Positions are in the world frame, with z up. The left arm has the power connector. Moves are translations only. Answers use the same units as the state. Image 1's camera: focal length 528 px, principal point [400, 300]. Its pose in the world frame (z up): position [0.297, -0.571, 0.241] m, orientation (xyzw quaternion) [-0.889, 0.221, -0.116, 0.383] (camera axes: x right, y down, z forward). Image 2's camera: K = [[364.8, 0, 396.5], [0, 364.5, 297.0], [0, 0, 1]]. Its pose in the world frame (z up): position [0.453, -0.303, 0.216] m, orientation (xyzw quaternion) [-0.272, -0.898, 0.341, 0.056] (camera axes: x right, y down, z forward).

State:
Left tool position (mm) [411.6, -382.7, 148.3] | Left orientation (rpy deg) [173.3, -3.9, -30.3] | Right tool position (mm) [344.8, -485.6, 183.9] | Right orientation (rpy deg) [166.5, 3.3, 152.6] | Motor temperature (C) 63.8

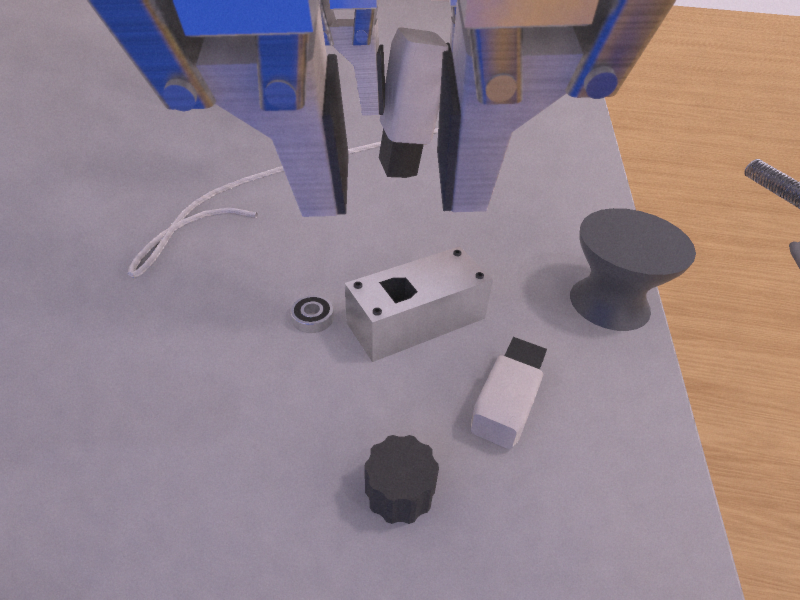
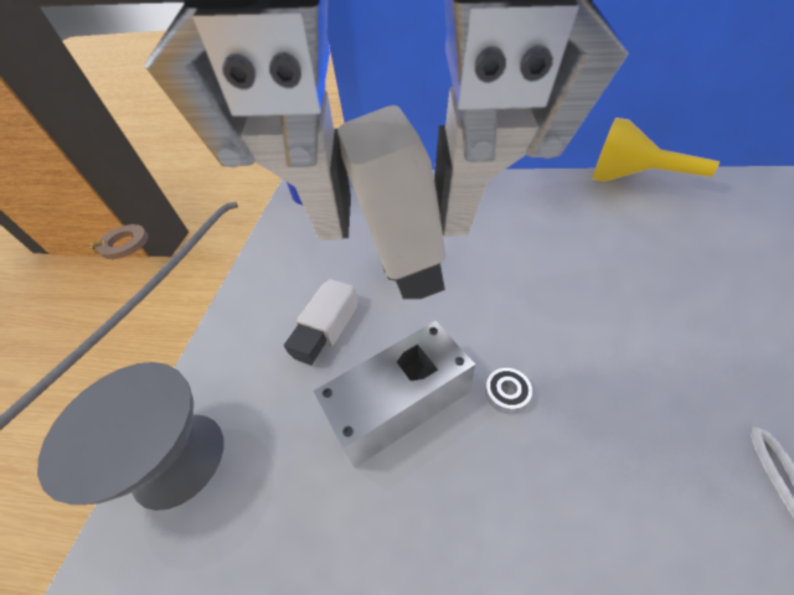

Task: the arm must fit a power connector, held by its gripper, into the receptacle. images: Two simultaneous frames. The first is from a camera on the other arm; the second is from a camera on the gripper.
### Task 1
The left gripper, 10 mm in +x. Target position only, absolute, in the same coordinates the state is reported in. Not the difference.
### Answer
[421.6, -382.7, 148.3]
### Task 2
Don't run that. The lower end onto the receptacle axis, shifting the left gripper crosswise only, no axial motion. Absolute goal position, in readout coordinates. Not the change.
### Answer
[411.9, -388.8, 148.3]
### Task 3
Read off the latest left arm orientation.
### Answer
[173.3, -3.9, -30.3]
